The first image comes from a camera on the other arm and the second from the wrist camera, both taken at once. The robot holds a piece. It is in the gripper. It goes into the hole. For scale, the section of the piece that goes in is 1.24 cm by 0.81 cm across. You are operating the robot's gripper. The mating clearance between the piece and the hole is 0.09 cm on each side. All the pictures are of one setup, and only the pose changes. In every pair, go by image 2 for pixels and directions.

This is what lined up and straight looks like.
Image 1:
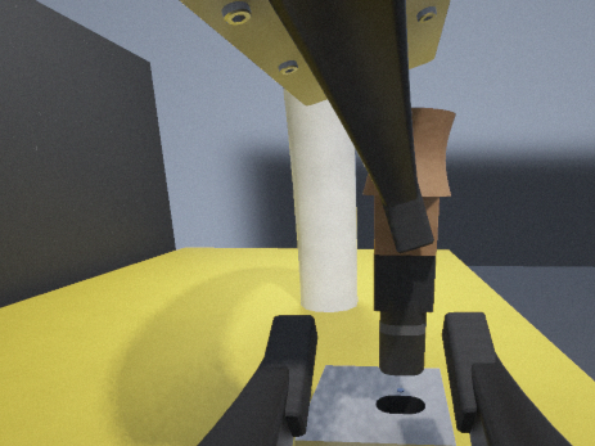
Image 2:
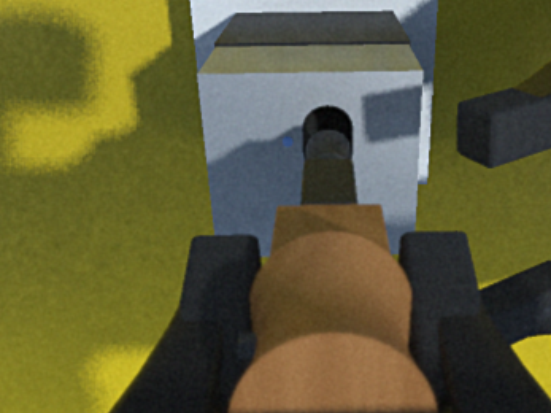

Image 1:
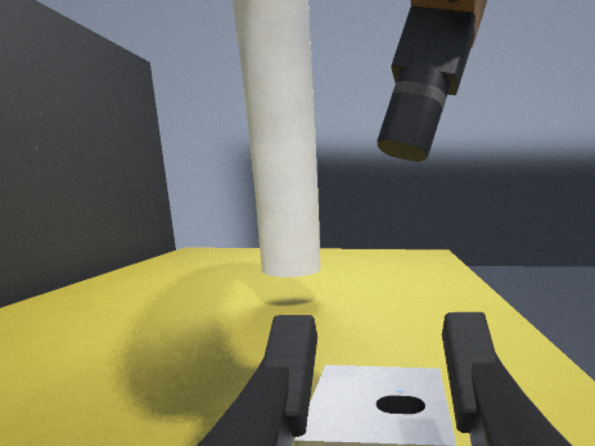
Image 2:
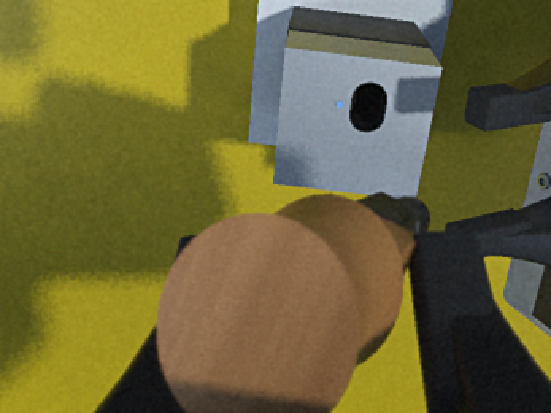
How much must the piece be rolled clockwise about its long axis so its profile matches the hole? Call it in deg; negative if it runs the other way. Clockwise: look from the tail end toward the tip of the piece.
-13.3
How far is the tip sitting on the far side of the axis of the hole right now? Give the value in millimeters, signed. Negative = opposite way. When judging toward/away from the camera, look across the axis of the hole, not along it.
2.2
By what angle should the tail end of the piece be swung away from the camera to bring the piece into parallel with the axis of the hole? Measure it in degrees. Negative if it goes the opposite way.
23.1
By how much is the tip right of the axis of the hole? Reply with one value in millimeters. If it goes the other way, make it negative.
1.8
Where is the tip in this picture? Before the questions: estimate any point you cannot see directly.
[403, 228]
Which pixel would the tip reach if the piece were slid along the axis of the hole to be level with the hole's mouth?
[376, 113]

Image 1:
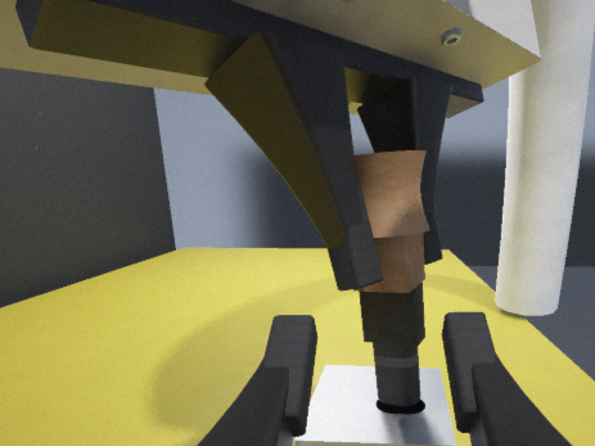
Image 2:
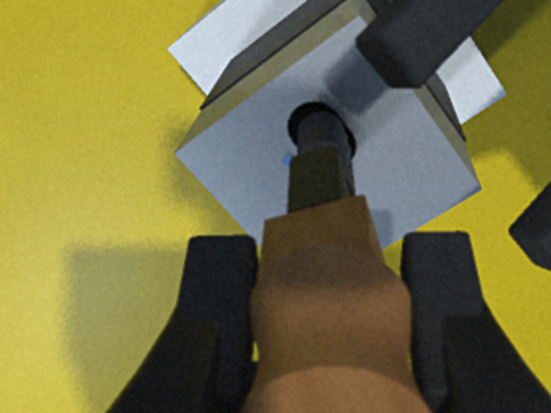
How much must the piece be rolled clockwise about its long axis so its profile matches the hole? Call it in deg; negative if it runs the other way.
-20.8
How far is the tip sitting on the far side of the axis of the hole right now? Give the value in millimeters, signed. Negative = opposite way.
0.1
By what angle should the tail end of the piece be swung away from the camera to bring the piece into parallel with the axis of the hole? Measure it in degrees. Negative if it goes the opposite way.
-3.3
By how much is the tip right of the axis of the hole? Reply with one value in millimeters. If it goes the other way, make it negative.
0.6
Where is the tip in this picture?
[324, 143]
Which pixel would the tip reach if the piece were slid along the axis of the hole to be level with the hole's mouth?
[325, 138]

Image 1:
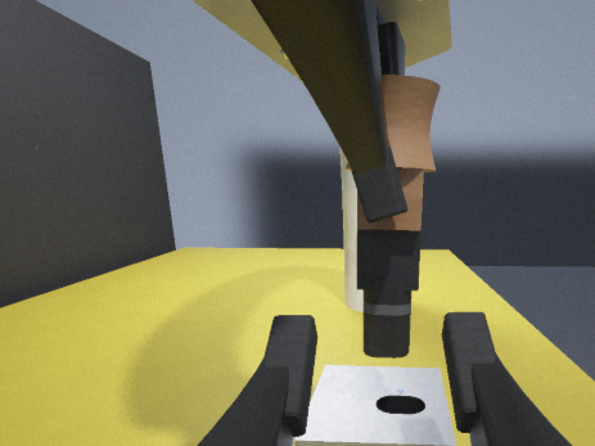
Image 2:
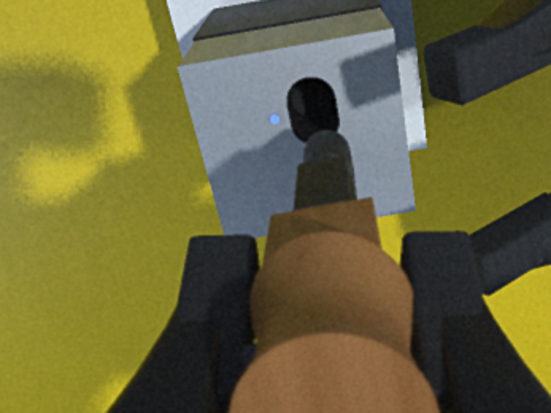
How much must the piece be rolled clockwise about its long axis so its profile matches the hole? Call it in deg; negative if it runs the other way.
1.2
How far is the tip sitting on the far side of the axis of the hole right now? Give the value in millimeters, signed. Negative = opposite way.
4.1
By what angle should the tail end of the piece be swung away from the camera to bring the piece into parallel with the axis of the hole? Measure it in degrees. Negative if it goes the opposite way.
0.3
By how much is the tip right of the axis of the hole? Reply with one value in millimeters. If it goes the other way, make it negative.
2.2
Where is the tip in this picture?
[329, 161]
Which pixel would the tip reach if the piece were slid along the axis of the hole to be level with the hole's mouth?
[325, 130]

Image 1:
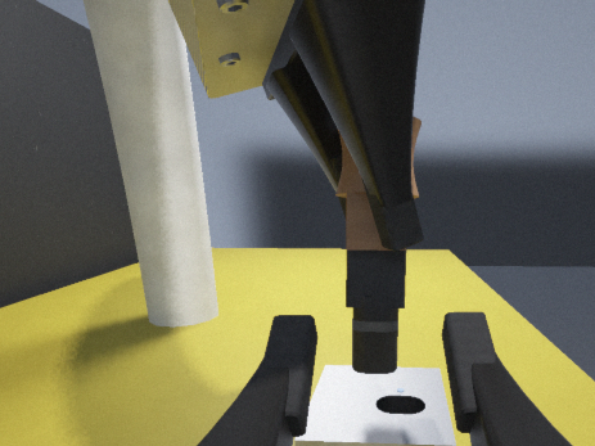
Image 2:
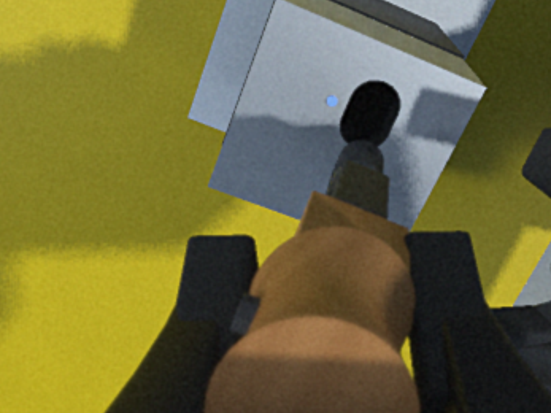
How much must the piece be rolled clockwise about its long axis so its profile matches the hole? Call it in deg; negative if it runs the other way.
1.6
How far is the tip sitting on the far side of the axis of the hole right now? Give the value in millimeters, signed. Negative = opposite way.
6.2
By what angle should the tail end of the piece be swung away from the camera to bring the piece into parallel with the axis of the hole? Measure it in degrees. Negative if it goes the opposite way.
3.9
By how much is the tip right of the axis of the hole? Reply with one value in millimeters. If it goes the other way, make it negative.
-3.9
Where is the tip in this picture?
[356, 171]
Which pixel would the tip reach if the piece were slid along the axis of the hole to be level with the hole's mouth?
[354, 150]
